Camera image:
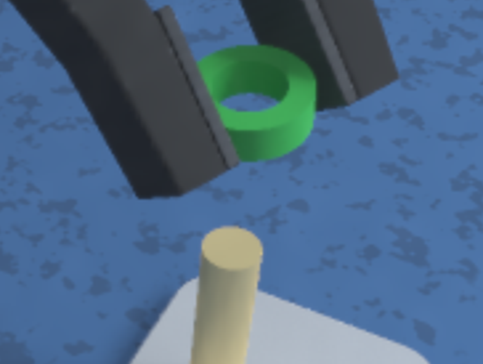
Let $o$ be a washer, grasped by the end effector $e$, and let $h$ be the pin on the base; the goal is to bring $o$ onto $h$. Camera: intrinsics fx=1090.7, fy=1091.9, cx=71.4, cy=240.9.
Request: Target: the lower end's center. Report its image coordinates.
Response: (248, 118)
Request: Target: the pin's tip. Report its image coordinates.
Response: (232, 247)
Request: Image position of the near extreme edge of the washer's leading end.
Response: (243, 162)
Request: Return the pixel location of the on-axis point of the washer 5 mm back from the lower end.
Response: (249, 95)
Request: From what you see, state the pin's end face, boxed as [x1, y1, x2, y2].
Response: [201, 227, 262, 269]
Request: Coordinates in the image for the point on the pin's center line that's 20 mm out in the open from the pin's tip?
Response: (243, 163)
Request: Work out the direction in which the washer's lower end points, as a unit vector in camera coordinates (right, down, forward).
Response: [0.11, 0.66, 0.74]
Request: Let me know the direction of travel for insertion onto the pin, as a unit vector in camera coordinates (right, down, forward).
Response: [0.01, 0.71, 0.71]
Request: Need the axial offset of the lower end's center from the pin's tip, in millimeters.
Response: 28.2 mm
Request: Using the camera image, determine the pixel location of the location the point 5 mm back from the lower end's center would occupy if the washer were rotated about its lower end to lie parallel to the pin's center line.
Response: (252, 93)
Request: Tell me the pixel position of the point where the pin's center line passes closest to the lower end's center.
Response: (247, 124)
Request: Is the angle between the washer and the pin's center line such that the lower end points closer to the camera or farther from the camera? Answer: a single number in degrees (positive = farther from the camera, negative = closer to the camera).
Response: 4
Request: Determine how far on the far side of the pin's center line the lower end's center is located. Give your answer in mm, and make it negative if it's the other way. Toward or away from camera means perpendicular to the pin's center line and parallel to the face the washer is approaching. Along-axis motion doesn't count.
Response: 1.5
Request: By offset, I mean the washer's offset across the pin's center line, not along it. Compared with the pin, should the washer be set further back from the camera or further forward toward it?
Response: Further forward
